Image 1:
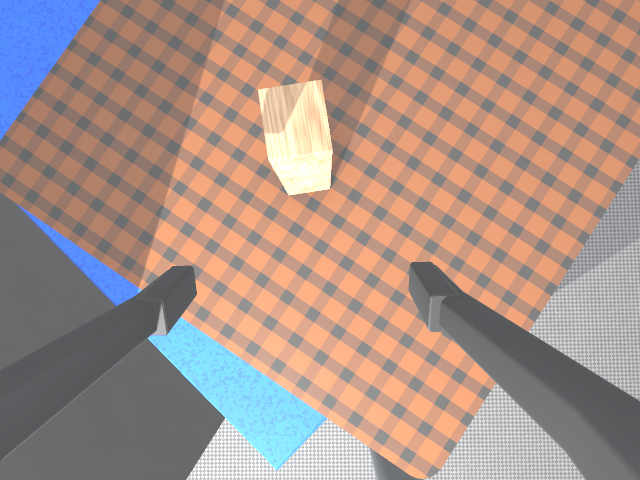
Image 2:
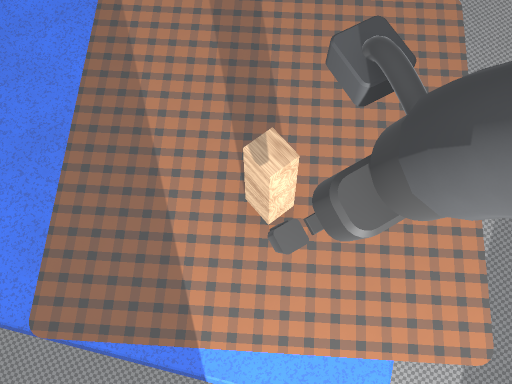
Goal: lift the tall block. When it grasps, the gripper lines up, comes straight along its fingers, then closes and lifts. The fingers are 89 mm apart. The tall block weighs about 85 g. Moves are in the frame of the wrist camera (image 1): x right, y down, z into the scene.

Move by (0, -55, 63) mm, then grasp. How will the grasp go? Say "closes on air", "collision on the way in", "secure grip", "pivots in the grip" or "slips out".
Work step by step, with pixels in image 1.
Open fingertips: (230, 174) and (382, 171)
Their height above the table: 86 mm
Way in: clear.
The fingers overlap it by 8 mm from their tips.
They meet a corner or a slope.
That's too steep for friction to hold.
Answer: slips out

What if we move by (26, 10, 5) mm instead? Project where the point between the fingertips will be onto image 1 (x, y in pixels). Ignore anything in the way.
(362, 300)

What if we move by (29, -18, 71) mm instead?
(355, 236)
